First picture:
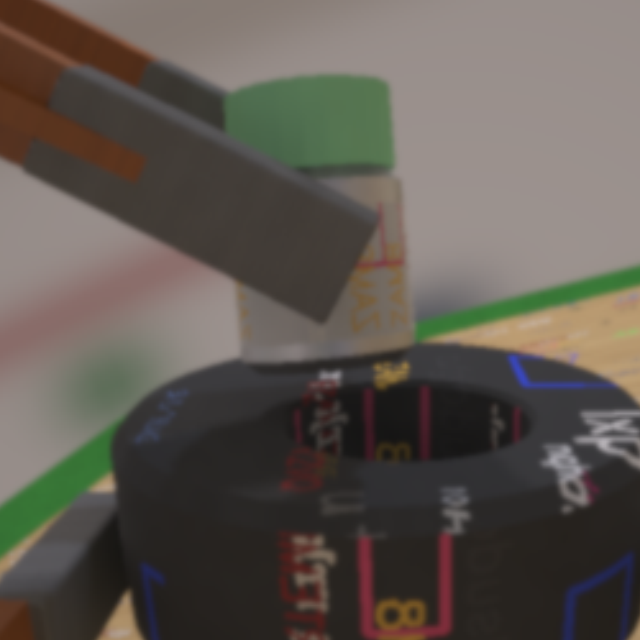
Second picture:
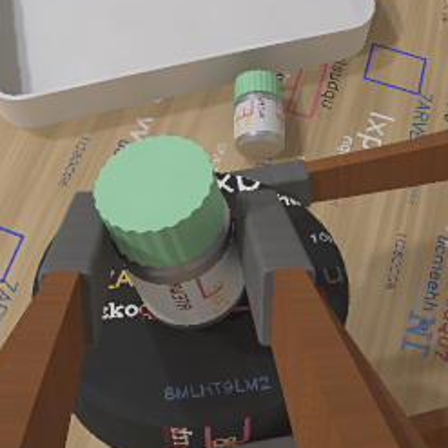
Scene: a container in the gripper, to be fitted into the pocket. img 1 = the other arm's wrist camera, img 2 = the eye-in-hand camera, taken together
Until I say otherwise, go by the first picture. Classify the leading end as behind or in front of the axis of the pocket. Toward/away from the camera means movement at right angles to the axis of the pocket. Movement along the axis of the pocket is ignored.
Behind
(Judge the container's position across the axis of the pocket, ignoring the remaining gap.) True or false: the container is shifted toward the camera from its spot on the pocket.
False
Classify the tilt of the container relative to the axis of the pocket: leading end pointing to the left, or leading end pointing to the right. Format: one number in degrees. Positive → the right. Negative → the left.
4
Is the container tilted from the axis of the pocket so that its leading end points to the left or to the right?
Right
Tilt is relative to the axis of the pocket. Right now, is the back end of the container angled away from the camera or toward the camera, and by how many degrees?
Away from the camera, 10 degrees
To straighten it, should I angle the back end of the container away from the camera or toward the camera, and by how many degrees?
Toward the camera, 10 degrees
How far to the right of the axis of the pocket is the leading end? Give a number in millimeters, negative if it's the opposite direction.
-11
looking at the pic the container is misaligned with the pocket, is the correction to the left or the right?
to the right
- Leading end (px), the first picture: [329, 365]
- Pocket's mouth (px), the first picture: [408, 415]
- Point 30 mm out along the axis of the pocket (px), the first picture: [407, 199]
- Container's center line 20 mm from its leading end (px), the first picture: [317, 224]
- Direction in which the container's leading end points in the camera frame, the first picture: [0.08, 0.98, 0.17]
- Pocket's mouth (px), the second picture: [210, 263]
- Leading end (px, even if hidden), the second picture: [195, 285]
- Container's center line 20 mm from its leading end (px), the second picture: [175, 237]
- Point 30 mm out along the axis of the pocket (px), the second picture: [206, 178]
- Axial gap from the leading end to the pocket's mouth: 6 mm
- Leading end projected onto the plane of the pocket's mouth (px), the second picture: [196, 300]
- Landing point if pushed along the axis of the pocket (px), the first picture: [331, 406]
